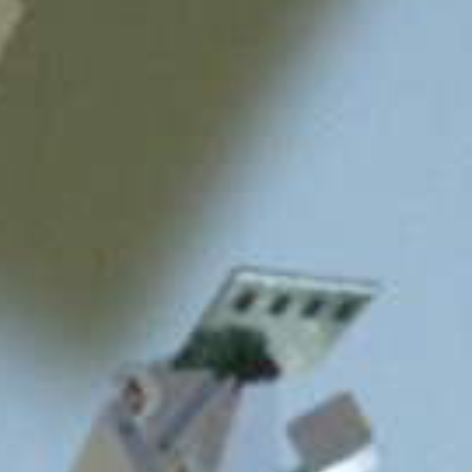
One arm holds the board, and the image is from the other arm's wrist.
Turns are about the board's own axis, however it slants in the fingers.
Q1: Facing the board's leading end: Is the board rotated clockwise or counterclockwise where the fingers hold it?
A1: clockwise

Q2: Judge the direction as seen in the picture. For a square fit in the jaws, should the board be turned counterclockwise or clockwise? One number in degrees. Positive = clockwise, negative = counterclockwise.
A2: -6.5
